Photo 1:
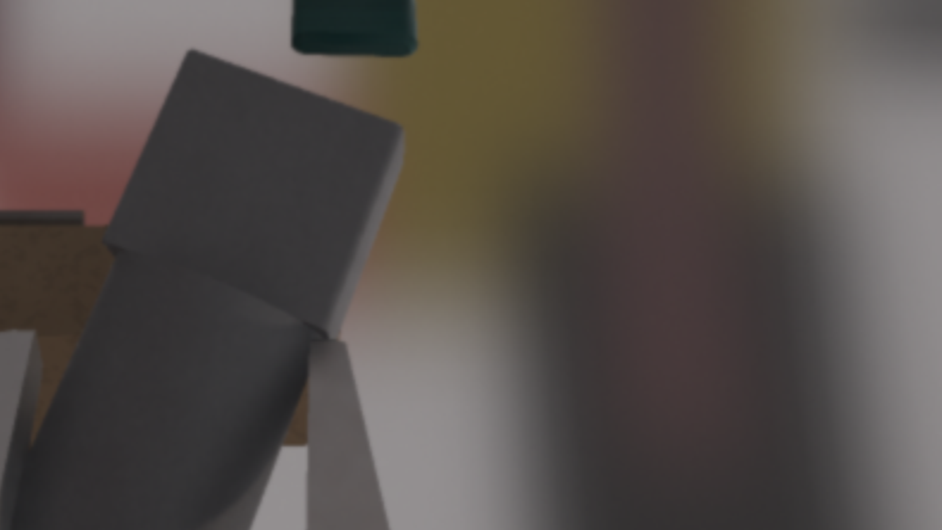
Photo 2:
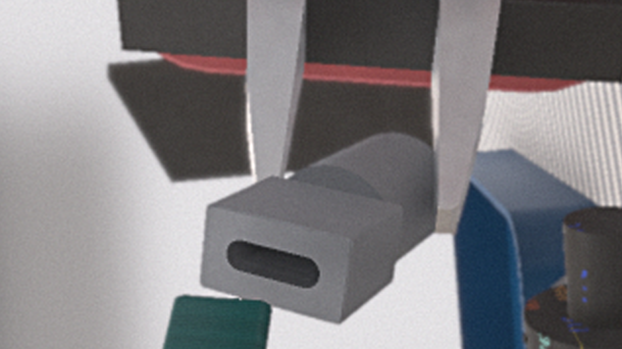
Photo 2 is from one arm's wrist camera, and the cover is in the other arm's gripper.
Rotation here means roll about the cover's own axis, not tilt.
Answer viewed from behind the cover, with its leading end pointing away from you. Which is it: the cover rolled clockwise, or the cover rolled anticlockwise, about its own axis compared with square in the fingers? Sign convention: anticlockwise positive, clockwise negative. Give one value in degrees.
3.2
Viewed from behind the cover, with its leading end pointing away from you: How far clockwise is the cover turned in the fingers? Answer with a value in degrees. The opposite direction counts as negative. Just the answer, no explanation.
-3.2
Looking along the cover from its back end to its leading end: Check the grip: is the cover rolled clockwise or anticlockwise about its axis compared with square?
anticlockwise
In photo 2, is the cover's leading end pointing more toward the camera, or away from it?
toward
